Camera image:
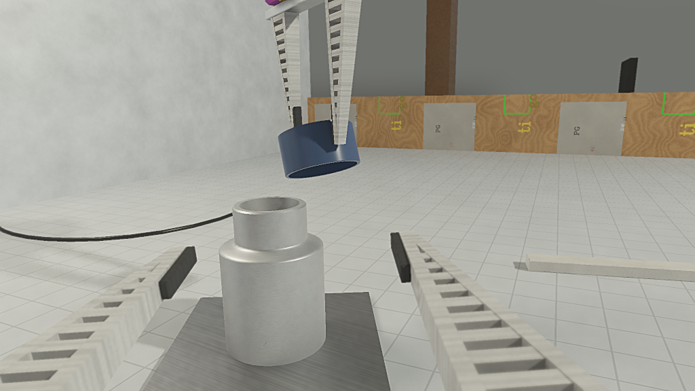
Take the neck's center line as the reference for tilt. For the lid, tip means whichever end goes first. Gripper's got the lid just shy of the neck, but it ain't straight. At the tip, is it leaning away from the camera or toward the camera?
Toward
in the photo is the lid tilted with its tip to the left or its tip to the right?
right
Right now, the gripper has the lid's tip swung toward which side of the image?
Right
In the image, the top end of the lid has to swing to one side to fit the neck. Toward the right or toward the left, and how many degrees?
Toward the right, 9°
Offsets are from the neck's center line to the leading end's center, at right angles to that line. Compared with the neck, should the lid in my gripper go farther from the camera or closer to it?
It should go closer to the camera.
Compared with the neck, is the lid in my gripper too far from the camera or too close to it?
It's too far from the camera.
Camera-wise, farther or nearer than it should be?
Farther
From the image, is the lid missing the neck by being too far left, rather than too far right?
No
